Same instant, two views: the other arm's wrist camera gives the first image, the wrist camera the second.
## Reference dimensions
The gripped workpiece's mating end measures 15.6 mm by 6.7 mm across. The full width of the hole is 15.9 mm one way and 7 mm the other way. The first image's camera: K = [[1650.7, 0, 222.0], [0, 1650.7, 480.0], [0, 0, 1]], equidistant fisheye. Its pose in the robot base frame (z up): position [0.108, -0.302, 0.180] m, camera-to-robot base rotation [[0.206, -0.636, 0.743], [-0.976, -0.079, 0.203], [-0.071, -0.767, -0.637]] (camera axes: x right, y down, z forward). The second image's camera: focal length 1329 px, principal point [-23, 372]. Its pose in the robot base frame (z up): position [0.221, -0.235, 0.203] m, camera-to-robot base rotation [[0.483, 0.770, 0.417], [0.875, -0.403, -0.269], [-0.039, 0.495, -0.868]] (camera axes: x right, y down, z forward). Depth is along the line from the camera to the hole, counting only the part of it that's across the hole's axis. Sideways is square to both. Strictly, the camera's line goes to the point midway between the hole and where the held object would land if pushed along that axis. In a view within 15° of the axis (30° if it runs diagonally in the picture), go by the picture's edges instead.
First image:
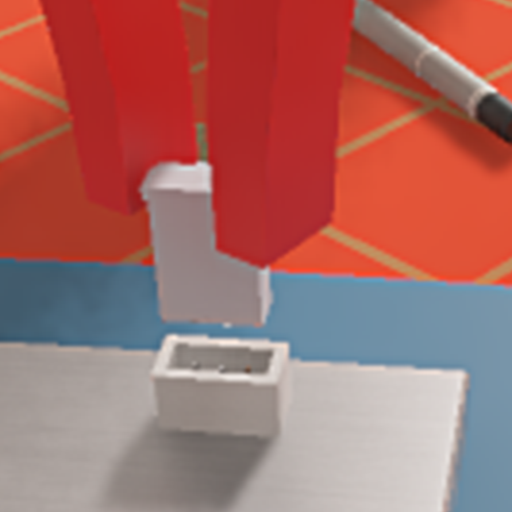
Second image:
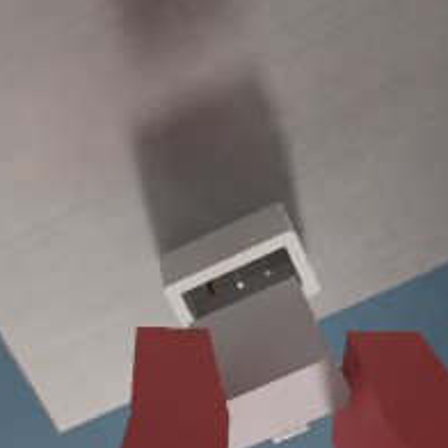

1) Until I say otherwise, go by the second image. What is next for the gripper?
It's lined up and straight, so push it straight in.
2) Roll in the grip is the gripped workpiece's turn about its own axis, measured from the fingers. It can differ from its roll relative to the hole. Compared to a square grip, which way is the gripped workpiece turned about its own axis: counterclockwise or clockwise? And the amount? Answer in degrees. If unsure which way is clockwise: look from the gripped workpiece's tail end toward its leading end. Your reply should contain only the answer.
Counterclockwise, 29°
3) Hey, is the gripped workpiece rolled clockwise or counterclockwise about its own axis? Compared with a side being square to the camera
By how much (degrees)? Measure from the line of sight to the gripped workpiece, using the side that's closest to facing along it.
Counterclockwise, 9°
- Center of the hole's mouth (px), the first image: [220, 358]
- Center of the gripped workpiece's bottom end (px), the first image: [216, 312]
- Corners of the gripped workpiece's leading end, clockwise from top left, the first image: [171, 297], [271, 303], [263, 327], [161, 321]
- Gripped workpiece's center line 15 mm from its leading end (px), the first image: [209, 227]
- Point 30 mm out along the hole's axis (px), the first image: [205, 190]
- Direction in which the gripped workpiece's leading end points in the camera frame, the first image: [0.07, 0.77, 0.64]
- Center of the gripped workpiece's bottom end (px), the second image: [250, 318]
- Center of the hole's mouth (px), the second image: [241, 290]
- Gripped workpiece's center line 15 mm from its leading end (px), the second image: [267, 373]
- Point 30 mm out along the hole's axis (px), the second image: [274, 398]
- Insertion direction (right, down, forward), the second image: [0.04, -0.50, 0.87]
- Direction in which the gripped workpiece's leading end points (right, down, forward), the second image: [0.04, -0.50, 0.87]
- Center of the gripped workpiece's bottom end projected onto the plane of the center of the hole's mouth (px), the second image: [242, 290]
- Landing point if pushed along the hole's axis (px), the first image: [220, 358]
